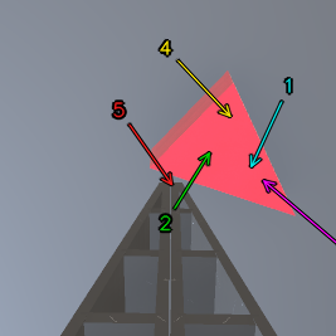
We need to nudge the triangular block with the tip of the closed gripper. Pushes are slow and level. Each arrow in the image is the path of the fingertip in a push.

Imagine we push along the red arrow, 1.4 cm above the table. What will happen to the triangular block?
It slides, and turns counterclockwise by about 30° (seen from above).
